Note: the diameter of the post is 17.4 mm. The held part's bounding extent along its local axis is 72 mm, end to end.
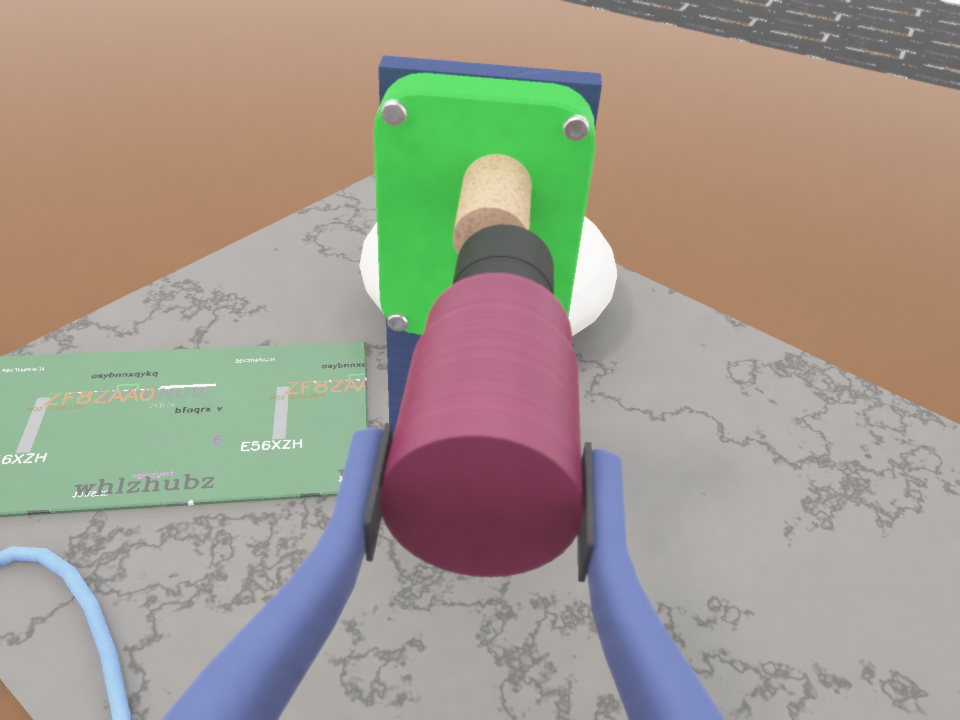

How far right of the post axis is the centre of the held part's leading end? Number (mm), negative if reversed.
+3.9

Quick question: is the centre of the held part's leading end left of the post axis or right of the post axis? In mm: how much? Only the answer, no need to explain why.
3.9 mm right

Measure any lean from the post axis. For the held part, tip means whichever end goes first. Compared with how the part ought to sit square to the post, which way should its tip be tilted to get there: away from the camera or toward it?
Toward it

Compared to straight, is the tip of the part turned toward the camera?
No

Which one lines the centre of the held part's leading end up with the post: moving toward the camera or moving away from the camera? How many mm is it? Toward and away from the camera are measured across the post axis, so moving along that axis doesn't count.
0.3 mm away

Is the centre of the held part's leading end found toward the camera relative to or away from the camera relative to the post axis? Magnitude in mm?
0.3 mm toward
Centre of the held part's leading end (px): (505, 267)
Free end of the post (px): (490, 240)
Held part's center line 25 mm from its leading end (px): (498, 332)
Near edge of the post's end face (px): (493, 207)
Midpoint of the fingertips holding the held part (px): (486, 452)
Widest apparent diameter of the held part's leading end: 97 px
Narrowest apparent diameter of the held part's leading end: 84 px
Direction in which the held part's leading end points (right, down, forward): [0.07, -0.60, 0.80]
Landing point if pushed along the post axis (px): (507, 240)
